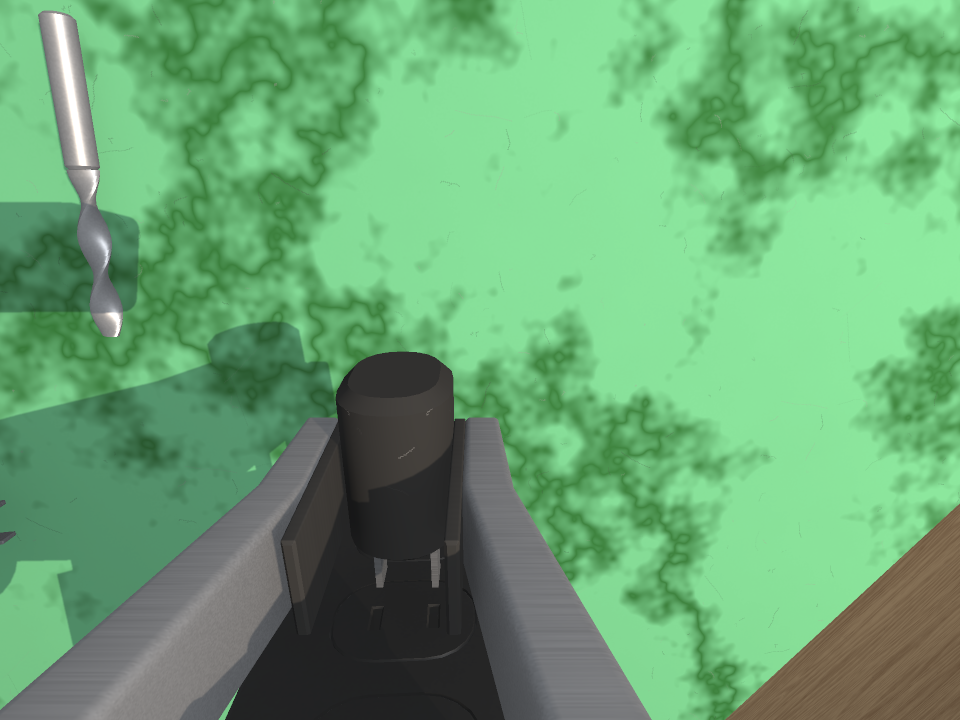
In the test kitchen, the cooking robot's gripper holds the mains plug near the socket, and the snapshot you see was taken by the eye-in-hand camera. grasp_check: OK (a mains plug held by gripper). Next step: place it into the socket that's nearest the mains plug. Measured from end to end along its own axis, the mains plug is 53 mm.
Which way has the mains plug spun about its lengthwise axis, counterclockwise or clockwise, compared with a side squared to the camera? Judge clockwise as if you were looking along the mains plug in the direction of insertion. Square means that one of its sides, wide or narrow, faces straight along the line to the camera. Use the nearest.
Clockwise

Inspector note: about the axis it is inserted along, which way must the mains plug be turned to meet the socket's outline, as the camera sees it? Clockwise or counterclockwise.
counterclockwise

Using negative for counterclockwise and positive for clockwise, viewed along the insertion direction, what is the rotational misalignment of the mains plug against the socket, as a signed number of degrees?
+2.9°

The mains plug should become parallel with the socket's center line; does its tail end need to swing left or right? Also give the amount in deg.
1.1° right

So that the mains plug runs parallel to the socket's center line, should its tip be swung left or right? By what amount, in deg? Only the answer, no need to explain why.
1.1° left

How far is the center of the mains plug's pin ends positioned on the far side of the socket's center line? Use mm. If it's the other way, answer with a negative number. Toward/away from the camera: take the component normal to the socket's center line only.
9

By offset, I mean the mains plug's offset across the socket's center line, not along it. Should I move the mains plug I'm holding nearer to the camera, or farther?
I should move it nearer.

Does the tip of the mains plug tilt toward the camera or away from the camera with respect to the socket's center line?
Away
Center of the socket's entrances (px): (404, 616)
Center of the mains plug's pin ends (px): (409, 578)
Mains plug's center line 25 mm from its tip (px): (403, 490)
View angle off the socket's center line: 51.1°
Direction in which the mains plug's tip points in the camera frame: [0.00, 0.92, 0.39]
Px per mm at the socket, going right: 4.6
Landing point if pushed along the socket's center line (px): (409, 591)
